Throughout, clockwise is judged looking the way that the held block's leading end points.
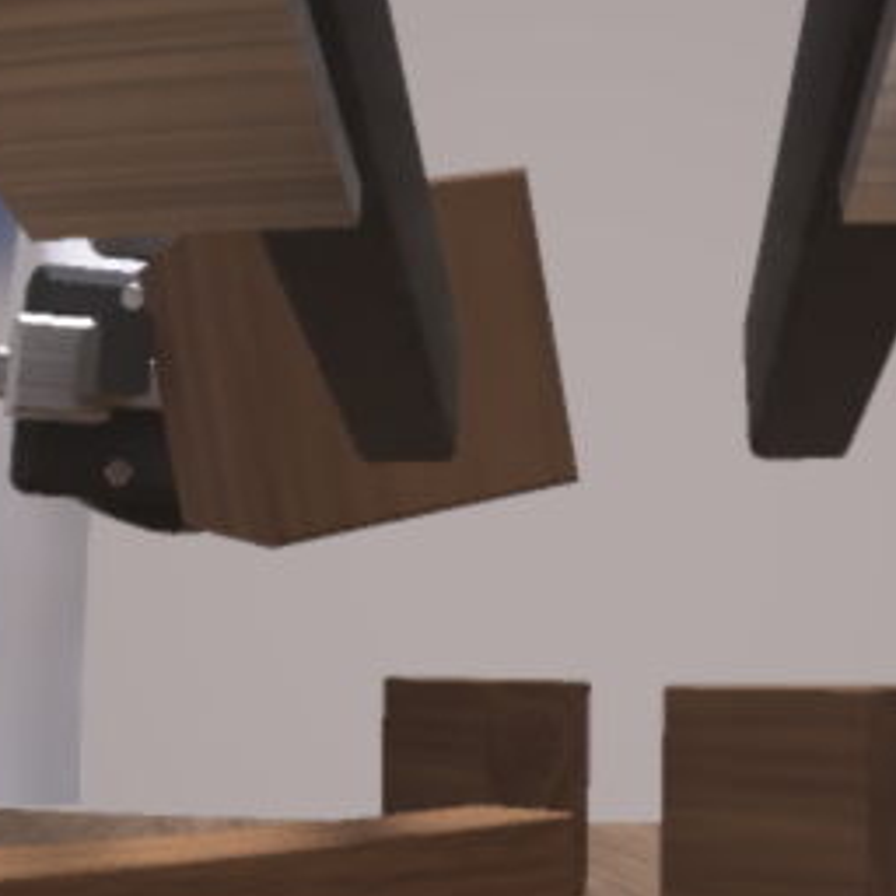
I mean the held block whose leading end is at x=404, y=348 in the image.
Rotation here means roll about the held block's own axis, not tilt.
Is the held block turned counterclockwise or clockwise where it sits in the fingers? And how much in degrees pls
Clockwise, 15°
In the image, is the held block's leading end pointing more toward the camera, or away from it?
Toward
